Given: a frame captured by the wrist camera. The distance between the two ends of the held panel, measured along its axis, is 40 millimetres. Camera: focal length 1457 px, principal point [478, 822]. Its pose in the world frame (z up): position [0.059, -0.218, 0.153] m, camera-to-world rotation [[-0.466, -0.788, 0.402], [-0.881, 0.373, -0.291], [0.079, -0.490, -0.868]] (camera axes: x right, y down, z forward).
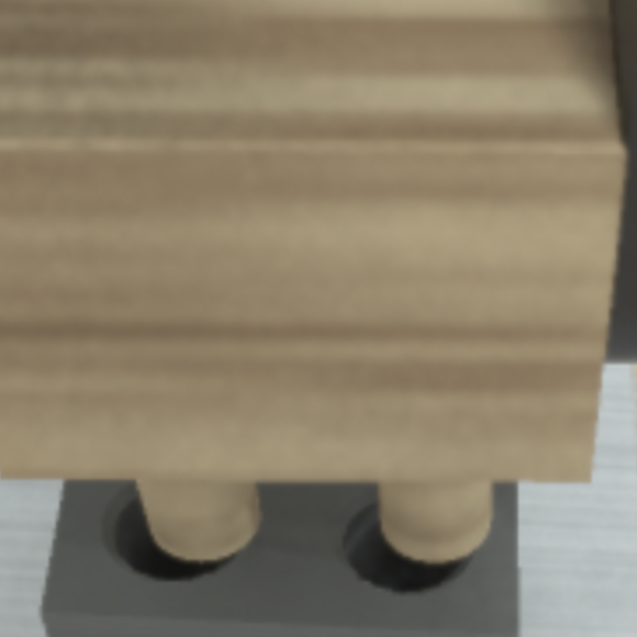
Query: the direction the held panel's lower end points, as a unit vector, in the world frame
[-0.04, -0.06, -1.00]
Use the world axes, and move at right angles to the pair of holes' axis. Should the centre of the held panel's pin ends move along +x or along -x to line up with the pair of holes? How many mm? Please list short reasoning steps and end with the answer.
Move right ≈ -2.5 mm, along [-0.39, -0.92, 0.00]
Move farther from the camera ≈ 0.1 mm, along [0.92, -0.39, 0.00]
x: -2.5 × -0.39 + 0.1 × 0.92 = 1.1 mm
Final answer: +x, 1.1 mm
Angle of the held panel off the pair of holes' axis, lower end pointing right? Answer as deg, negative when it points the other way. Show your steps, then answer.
Lower end at [321, 523]
30 mm back along its center line: [280, 203]
If it were straight, that would be at [314, 206]
The difference has a component of 33.8 px left
At about 15.94 px/mm, that's 33.8 / 15.94 = 2.1 mm
Its top leans asin(2.1 / 30) = 4° that way, so its lower end points right
Final answer: 4
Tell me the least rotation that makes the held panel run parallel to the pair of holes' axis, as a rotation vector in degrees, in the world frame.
[3, -2, 0]
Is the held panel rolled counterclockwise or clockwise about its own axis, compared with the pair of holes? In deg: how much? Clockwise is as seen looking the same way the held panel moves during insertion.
0°
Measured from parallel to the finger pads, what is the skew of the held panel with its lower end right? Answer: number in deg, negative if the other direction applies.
0
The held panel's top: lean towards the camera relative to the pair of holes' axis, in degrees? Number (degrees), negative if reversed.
-1
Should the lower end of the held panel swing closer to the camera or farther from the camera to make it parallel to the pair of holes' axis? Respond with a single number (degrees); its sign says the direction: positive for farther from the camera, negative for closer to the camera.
1
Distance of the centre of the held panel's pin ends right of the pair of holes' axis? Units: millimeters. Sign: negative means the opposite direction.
2.5
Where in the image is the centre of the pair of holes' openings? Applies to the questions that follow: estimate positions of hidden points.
[290, 531]
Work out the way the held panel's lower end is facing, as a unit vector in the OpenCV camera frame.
[-0.01, 0.50, 0.87]
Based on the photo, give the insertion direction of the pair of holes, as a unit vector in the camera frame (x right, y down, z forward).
[-0.08, 0.49, 0.87]
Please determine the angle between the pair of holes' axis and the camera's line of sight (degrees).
41°
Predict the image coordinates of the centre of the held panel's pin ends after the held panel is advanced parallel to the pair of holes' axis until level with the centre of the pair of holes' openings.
[321, 531]
